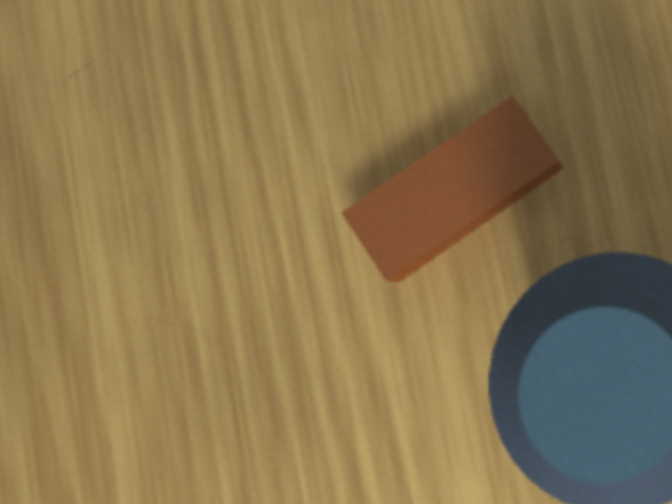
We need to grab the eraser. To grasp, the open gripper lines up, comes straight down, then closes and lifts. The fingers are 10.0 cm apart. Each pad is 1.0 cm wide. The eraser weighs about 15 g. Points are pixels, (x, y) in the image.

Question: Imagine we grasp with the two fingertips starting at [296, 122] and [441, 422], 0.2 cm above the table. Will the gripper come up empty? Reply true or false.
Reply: true
